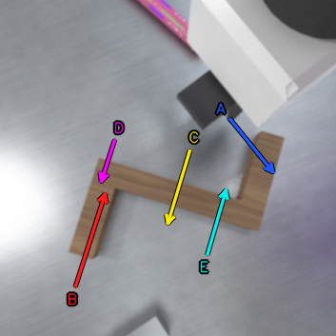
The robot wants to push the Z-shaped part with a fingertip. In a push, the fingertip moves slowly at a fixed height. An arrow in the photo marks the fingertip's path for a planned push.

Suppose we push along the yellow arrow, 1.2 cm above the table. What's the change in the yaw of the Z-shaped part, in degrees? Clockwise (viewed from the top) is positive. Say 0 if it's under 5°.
0
